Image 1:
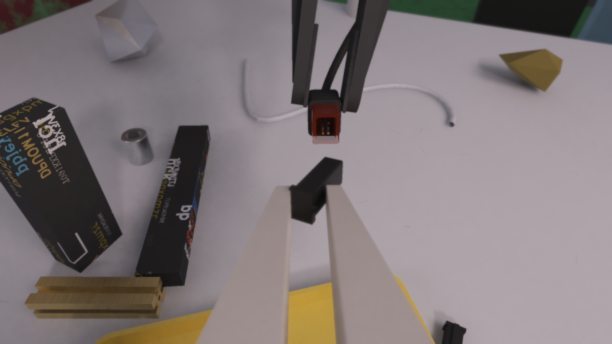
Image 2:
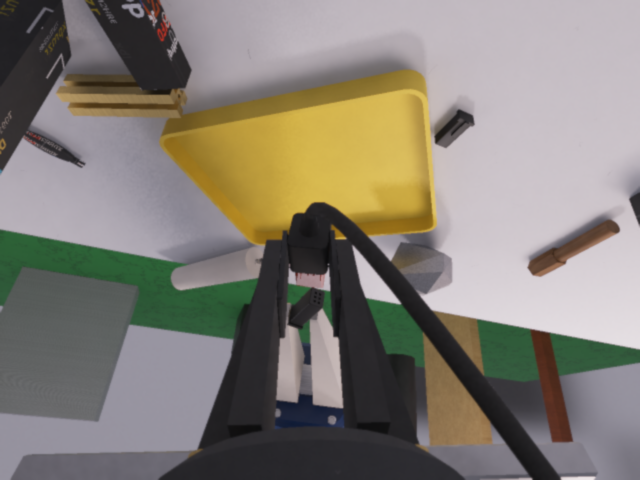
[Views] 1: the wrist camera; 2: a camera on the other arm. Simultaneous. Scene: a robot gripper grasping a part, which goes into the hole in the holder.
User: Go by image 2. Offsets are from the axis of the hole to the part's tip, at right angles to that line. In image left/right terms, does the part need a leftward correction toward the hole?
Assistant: Yes
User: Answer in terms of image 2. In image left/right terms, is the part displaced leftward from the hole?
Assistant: No
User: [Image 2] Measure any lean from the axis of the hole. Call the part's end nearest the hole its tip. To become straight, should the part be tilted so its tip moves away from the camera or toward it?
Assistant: It should be tilted so its tip moves away from the camera.
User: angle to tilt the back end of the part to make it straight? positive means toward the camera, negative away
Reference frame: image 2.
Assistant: +5°
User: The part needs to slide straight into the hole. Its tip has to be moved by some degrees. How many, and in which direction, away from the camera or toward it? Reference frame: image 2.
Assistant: 5 degrees, away from the camera.
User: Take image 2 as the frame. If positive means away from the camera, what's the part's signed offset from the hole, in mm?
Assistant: +4 mm
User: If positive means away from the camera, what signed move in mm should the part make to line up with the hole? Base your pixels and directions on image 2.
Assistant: -4 mm
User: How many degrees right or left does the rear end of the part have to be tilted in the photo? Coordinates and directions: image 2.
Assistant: 27° right.
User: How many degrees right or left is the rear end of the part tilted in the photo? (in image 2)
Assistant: 27° left.
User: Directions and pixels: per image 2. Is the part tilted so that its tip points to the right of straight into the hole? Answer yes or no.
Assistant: yes
